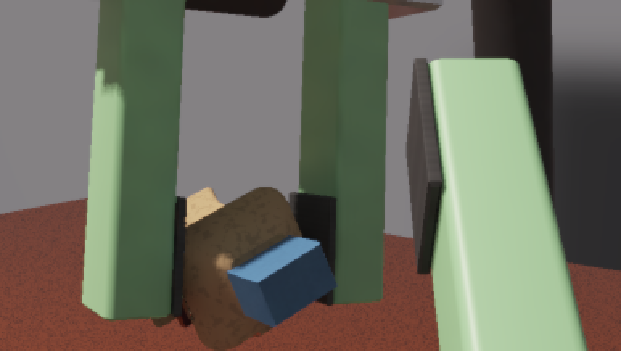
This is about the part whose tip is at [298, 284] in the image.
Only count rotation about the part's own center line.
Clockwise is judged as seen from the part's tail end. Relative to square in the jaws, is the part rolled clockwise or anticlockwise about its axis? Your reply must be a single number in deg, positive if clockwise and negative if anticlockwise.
27.0
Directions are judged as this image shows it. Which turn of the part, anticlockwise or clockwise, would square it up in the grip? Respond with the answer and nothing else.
clockwise
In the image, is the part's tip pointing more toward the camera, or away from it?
toward
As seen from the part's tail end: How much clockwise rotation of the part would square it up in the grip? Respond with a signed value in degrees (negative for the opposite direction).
-27.0
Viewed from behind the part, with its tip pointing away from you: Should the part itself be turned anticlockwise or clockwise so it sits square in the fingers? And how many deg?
anticlockwise, 27.0°
